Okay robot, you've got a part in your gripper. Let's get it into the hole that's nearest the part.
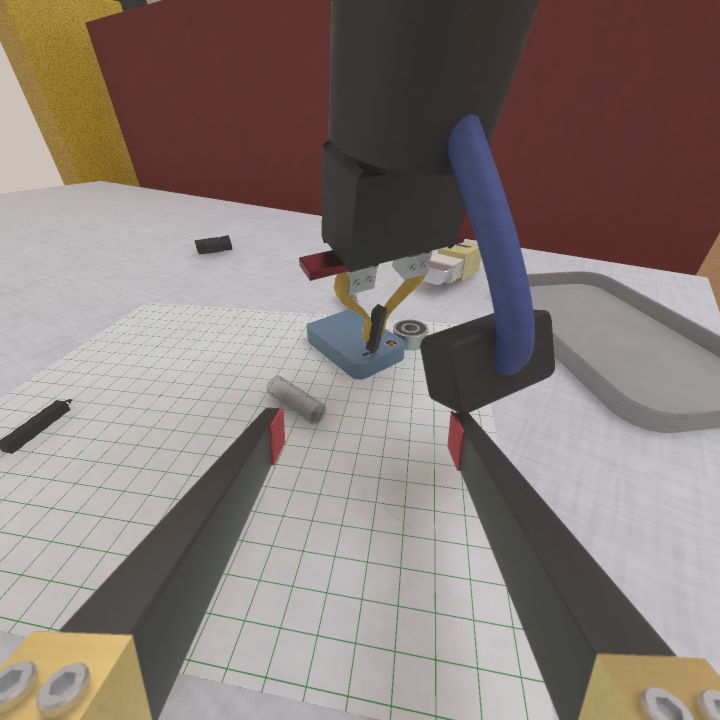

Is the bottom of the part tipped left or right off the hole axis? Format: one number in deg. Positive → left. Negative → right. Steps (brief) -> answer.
Bottom at [371, 352]
30 mm back along its center line: [376, 325]
If it were straight, that would be at [371, 318]
The difference has a component of 4.6 px right
At about 1.4 px/mm, that's 4.6 / 1.4 = 3.3 mm
Its rear end leans asin(3.3 / 30) = 6° that way, so its bottom points left
So: 6
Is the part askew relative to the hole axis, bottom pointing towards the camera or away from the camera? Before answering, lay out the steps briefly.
If it were straight, the part would be seen about 56° from end-on
It's seen about 41° from end-on
Its rear end leans 56 - 41 = 15° towards the camera, so its bottom points away from the camera
So: Away
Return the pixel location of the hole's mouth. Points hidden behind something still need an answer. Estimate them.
[365, 354]
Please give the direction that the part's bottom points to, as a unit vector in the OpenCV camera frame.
[-0.09, 0.63, 0.77]
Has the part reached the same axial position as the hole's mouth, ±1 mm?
Yes
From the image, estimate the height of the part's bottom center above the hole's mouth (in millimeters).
0.4 mm
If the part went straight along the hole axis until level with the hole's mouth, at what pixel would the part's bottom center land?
[371, 353]
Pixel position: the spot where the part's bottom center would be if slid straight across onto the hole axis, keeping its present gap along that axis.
[365, 353]
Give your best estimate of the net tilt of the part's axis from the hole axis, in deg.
17 deg
